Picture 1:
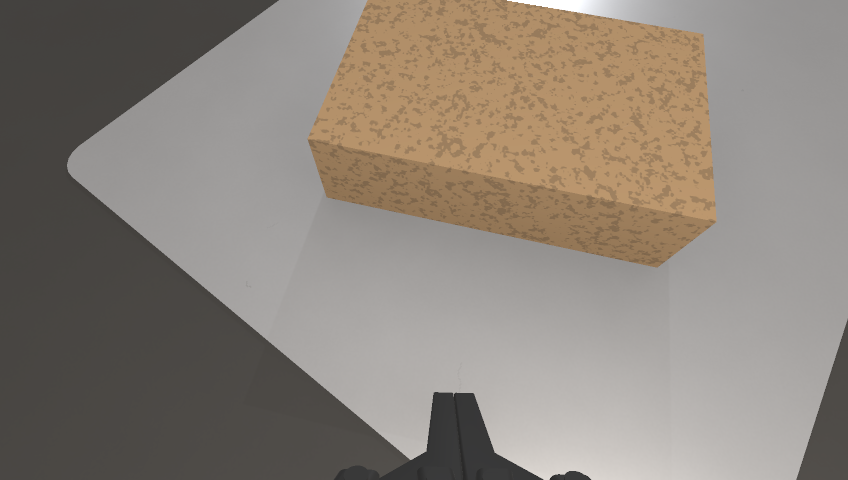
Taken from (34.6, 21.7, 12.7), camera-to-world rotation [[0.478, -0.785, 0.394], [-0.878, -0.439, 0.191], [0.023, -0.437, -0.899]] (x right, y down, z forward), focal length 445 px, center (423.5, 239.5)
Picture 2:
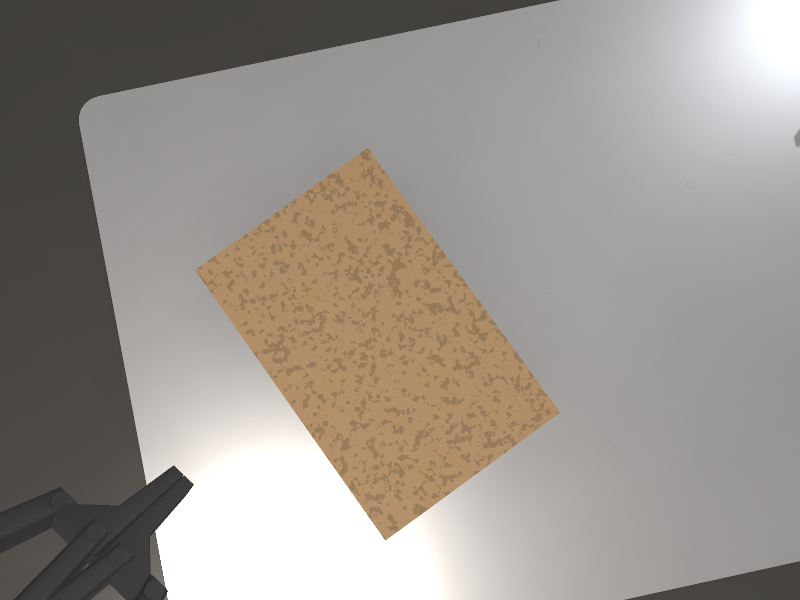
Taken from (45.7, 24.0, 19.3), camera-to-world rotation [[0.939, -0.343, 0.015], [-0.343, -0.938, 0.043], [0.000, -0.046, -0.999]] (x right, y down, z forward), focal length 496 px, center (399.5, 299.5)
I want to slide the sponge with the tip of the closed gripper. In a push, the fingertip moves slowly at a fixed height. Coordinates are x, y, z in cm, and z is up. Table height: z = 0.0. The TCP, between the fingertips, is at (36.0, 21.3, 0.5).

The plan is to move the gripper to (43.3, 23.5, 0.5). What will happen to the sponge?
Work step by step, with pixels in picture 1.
The push goes from (452, 413) to (494, 172).
In picture 1, it goes mostly up.
The center of mass is at (511, 117). Projected to the push's height, it's at (505, 137).
The push's line passes through the center of mass.
Pushing up, through the center of mass, slides it with almost no turn.
Answer: It slides along with almost no turn.

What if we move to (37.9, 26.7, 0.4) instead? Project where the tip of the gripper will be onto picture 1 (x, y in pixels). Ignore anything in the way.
(322, 260)

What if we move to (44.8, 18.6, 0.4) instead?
(647, 200)
